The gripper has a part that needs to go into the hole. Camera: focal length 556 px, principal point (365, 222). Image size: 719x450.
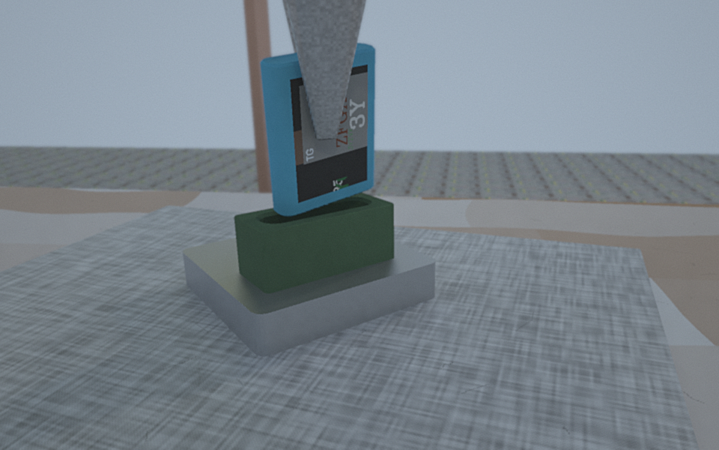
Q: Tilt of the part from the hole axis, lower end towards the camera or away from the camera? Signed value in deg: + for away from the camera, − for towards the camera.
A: 13

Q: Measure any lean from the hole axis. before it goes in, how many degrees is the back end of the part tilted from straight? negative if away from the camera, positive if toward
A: +13°

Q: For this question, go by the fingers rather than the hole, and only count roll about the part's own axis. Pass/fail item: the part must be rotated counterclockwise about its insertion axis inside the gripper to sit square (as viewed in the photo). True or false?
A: False

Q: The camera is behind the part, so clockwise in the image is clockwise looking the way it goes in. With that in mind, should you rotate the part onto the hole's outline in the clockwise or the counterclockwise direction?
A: Rotate it in the clockwise direction.

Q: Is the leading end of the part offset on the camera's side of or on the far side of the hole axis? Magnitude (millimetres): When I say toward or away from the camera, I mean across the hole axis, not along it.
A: 4.8 mm to the far side

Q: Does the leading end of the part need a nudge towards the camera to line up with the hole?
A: yes

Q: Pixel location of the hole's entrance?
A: (316, 209)

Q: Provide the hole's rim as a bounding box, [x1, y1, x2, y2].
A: [260, 197, 368, 222]

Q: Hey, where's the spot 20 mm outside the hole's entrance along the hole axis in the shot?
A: (313, 155)

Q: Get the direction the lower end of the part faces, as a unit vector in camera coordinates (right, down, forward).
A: [0.00, 0.87, 0.50]

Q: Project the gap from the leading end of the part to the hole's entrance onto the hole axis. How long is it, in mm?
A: 3.0 mm

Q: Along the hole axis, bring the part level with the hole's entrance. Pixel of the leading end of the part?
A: (326, 205)
